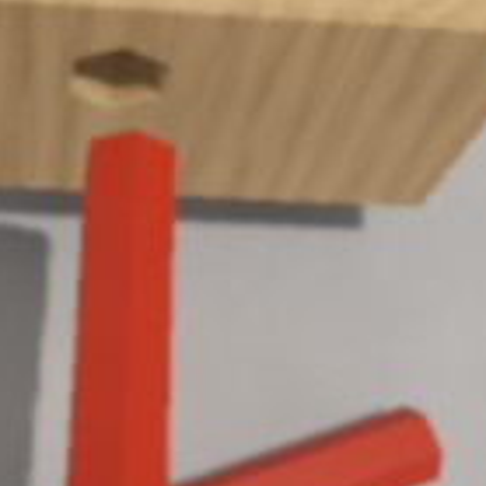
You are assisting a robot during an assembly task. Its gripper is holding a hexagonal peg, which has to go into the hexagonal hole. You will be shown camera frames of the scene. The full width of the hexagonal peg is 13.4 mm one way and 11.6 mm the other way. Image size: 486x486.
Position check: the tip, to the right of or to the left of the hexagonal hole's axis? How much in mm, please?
right, 2 mm

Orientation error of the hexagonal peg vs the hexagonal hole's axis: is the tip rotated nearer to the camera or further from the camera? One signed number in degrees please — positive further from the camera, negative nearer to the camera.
3

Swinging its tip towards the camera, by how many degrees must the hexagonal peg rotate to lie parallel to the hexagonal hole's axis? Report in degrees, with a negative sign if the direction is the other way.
3

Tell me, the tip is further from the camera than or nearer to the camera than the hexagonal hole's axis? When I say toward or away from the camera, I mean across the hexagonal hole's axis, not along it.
further

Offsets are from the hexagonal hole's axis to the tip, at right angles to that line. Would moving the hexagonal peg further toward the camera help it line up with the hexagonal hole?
Yes

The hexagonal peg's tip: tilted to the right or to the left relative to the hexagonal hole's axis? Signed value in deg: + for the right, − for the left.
2
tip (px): [130, 155]
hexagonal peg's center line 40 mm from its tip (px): [117, 440]
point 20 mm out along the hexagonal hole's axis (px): [118, 210]
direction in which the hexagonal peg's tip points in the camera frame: [0.04, -0.90, 0.44]

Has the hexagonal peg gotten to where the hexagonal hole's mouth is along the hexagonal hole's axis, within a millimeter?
no
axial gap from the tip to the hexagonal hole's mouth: 11 mm
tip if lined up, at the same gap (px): [117, 148]
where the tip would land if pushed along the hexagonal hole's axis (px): [129, 86]
